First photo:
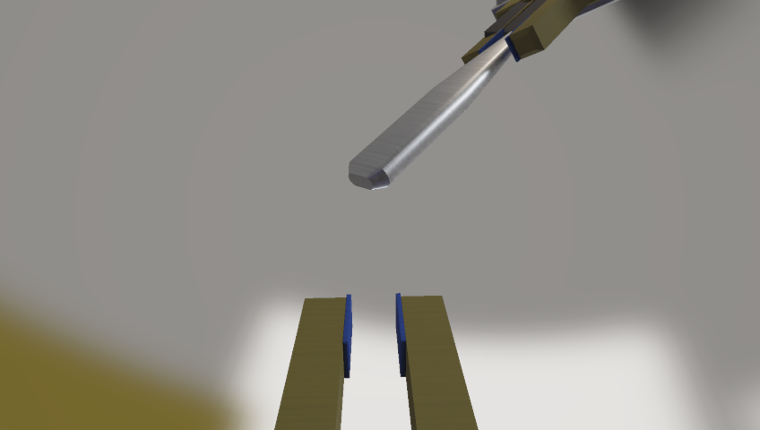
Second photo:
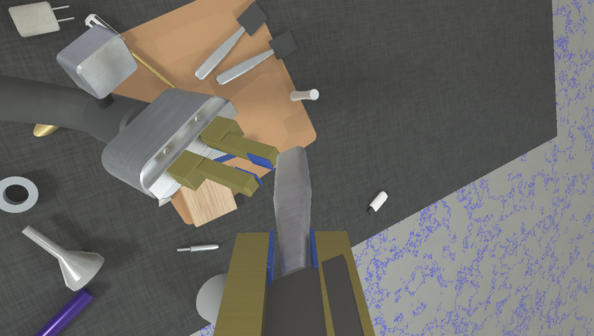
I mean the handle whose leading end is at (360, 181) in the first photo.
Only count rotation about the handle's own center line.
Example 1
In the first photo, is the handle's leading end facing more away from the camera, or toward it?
Toward

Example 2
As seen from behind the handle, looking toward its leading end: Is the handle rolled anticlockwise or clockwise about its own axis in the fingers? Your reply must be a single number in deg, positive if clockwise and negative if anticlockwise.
-23.5

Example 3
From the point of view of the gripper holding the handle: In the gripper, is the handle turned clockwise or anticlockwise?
Anticlockwise

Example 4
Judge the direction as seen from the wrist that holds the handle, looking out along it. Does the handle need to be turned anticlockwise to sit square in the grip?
No

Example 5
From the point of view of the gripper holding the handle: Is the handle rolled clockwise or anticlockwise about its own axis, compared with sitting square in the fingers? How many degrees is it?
Anticlockwise, 23.5°
